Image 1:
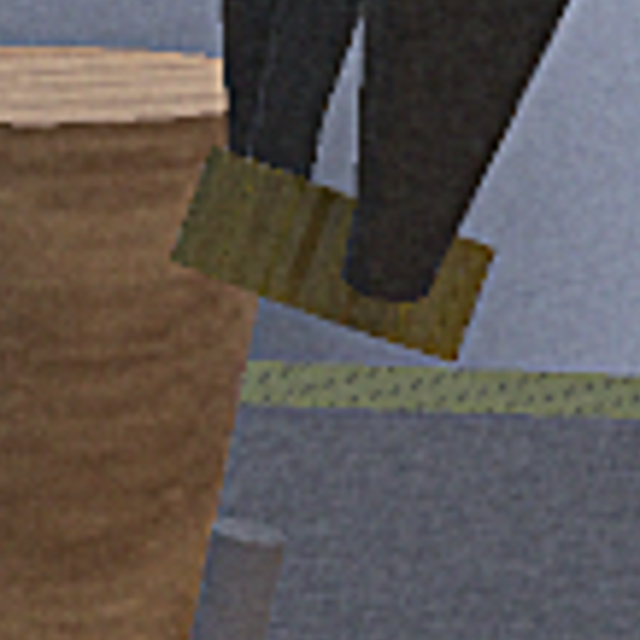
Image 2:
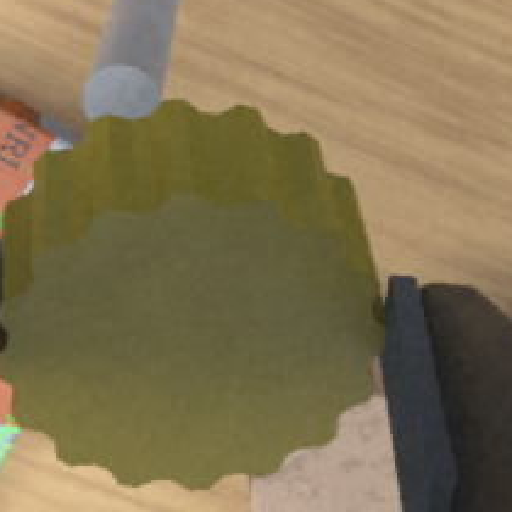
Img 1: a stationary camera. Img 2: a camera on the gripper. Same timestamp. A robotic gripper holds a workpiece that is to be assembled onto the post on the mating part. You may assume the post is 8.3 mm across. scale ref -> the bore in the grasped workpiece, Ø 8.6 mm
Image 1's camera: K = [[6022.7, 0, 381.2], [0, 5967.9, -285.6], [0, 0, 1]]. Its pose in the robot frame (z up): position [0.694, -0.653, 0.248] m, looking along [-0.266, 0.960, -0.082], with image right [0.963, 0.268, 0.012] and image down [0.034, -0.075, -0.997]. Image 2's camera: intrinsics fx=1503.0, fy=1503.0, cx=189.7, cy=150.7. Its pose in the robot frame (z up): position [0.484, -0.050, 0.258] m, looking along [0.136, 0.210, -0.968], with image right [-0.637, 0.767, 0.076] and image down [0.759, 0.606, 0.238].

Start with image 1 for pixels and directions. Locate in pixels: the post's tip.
[248, 531]
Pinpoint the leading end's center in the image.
[312, 310]
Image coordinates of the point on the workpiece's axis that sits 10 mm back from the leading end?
[343, 227]
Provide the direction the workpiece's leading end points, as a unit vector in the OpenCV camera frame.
[-0.34, 0.94, -0.07]
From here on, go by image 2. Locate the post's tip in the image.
[121, 101]
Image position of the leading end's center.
[181, 252]
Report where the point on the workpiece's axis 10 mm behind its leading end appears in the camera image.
[189, 325]
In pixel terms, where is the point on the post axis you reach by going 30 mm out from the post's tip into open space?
[92, 220]
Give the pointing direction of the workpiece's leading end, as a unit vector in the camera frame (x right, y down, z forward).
[-0.07, -0.57, 0.82]
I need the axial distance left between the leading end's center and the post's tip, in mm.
24
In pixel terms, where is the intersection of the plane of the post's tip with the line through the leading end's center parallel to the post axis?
[192, 155]
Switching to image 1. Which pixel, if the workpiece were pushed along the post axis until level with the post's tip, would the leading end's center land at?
[272, 513]
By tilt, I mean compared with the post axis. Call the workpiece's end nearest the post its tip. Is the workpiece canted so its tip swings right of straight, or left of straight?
Left
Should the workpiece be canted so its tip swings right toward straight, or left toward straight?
Right
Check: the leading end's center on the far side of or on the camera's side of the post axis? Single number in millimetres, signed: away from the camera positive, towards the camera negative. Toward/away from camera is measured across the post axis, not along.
9
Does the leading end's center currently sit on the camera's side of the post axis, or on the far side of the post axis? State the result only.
far side
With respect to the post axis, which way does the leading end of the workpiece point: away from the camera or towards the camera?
towards
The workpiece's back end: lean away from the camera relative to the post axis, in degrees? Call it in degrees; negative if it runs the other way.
12
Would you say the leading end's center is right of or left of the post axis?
right
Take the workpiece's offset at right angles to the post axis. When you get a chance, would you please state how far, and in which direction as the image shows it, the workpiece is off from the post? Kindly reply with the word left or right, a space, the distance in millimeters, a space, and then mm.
right 2 mm
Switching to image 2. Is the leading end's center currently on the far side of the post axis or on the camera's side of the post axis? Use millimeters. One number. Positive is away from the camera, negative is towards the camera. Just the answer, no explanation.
5
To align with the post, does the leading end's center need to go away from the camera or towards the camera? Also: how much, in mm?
5 mm towards
